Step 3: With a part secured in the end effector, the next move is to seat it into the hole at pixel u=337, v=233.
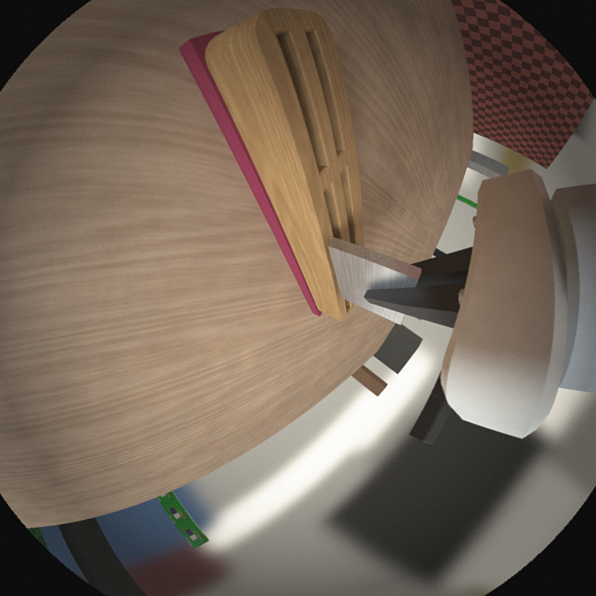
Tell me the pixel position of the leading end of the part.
(338, 272)
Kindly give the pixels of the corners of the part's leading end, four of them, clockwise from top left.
(333, 237), (345, 290), (341, 297), (327, 246)
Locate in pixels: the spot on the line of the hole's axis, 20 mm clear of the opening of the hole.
(373, 244)
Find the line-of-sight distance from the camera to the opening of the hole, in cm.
11.6 cm
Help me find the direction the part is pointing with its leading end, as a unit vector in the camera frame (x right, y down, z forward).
[-0.79, -0.38, 0.48]
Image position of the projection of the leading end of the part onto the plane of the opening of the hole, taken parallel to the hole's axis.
(335, 271)
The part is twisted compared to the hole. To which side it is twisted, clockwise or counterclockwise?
Counterclockwise
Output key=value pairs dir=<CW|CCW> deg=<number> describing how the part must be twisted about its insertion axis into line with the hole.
dir=CW deg=2
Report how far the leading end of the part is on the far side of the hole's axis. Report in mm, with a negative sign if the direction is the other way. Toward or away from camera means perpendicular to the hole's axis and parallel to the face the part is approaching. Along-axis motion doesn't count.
+16
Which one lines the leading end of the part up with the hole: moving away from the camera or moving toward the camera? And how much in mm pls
toward, 16 mm
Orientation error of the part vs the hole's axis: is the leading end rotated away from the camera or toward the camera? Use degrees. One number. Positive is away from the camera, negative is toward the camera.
0
